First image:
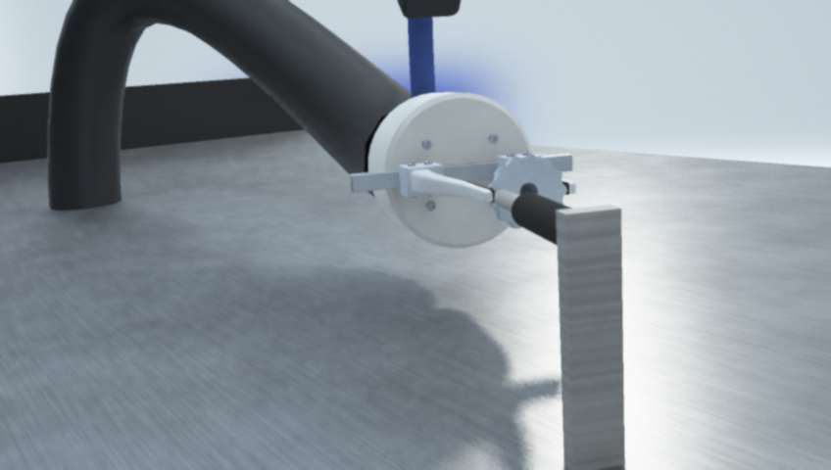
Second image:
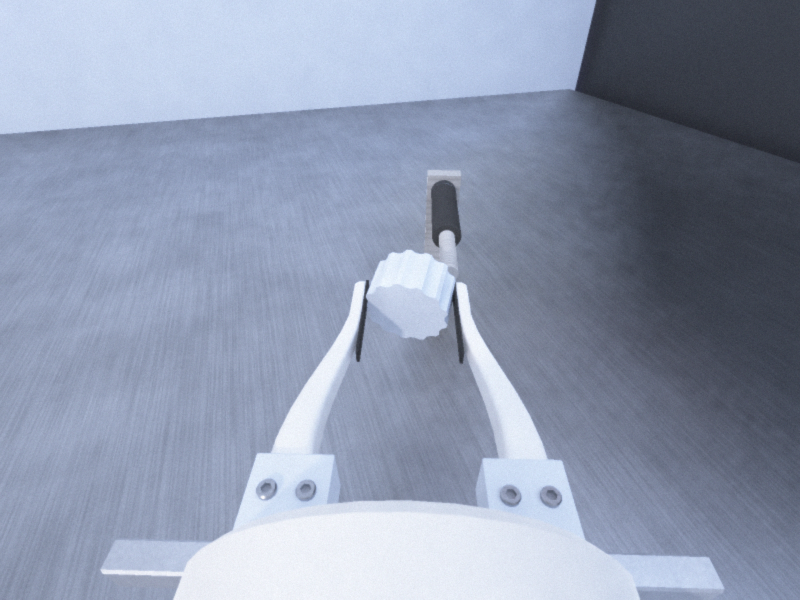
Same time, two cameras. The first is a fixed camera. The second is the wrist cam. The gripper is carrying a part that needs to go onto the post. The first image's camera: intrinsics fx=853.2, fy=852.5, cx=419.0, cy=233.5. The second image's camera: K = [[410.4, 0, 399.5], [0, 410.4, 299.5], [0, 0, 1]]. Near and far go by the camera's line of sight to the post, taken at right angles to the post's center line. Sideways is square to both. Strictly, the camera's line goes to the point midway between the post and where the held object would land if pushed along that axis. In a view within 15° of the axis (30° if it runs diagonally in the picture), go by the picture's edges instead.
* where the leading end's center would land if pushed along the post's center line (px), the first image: [533, 193]

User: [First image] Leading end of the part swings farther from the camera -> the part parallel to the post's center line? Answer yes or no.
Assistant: yes

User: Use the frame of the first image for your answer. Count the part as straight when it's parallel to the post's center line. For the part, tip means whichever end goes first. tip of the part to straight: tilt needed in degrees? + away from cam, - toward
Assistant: +16°
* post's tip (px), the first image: [502, 198]
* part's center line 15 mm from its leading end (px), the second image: [405, 312]
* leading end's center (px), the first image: [528, 191]
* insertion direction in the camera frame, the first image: [0.22, 0.19, -0.96]
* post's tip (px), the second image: [449, 274]

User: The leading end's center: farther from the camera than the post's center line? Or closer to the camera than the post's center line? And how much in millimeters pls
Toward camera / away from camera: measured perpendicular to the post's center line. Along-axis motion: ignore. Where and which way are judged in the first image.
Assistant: farther, 11 mm

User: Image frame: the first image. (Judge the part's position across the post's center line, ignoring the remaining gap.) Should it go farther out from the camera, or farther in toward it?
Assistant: Farther in toward the camera, 11 mm.
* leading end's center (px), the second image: [415, 280]

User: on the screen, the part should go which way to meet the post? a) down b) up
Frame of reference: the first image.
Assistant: a
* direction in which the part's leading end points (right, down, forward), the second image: [0.25, -0.75, 0.62]
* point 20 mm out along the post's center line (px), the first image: [486, 191]
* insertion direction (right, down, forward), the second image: [0.05, -0.62, 0.79]
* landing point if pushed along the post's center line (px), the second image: [416, 271]

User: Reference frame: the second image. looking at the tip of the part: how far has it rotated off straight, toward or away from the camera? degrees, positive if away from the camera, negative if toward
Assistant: -12°

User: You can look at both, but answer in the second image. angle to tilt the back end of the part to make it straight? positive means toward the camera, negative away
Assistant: +12°
